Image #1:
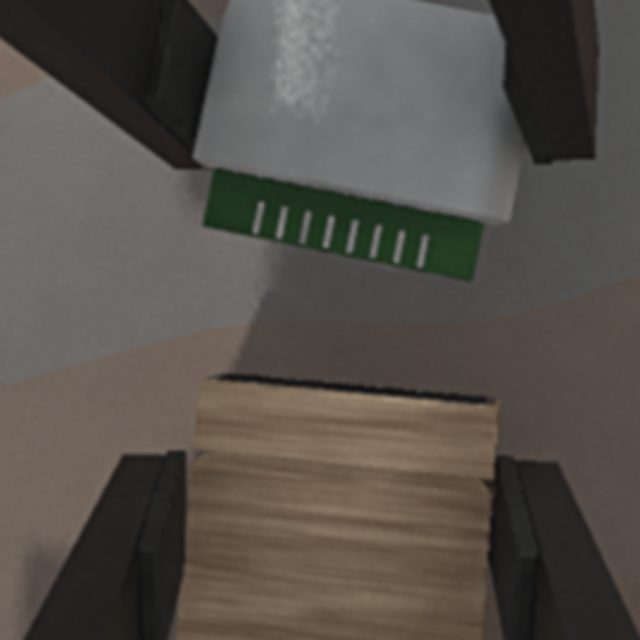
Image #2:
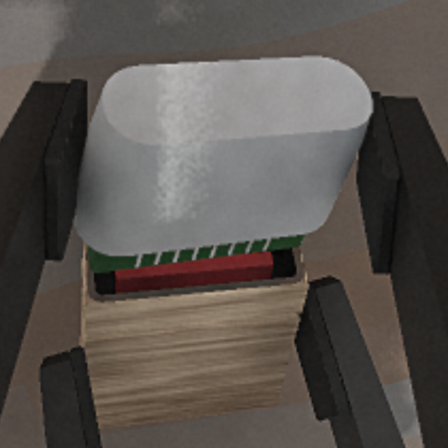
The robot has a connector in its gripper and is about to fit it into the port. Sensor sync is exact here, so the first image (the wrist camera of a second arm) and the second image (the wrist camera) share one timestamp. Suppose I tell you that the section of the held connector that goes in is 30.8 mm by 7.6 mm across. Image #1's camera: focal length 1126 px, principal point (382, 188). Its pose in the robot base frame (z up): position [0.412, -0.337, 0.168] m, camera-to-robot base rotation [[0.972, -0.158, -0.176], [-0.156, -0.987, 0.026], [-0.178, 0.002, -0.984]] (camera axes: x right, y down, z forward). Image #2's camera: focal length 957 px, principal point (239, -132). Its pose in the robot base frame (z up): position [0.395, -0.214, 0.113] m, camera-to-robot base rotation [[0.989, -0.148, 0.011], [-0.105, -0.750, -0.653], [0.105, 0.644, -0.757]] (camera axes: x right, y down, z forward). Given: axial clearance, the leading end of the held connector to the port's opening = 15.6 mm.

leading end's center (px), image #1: (338, 254)
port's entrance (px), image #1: (353, 388)
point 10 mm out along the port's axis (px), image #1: (359, 303)
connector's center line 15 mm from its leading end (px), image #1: (364, 125)
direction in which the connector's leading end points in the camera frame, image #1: [-0.20, 0.98, -0.04]
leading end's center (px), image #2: (194, 236)
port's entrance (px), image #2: (195, 262)
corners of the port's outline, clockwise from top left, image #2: (92, 247), (287, 230), (298, 276), (95, 296)
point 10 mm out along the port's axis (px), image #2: (201, 223)
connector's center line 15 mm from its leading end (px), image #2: (218, 168)
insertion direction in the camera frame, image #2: [-0.11, 0.81, 0.57]
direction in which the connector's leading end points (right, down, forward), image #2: [-0.23, 0.80, 0.55]
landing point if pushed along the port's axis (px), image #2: (186, 297)
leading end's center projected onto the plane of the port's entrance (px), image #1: (326, 391)
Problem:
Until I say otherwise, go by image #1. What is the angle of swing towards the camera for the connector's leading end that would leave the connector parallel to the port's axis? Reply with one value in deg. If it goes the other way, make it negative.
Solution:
1
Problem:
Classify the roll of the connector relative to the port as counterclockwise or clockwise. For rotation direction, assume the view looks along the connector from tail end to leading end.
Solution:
counterclockwise
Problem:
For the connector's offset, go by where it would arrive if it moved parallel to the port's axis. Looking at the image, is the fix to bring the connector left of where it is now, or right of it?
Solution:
The fix is to bring it right.
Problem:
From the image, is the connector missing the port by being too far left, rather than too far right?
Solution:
Yes
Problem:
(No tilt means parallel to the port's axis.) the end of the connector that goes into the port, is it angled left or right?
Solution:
left
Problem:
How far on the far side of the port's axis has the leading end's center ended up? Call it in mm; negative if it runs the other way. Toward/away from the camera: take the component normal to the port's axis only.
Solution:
-5.3
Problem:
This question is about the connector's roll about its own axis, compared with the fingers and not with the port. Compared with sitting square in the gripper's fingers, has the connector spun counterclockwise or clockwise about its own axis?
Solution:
counterclockwise
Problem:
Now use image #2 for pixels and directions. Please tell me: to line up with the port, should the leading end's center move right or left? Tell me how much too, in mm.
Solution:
0.7 mm right
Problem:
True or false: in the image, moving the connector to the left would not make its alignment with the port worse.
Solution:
False
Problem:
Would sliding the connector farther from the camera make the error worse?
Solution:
No
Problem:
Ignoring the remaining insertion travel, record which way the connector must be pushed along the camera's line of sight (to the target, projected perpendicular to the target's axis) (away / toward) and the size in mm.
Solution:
Away, 6.1 mm
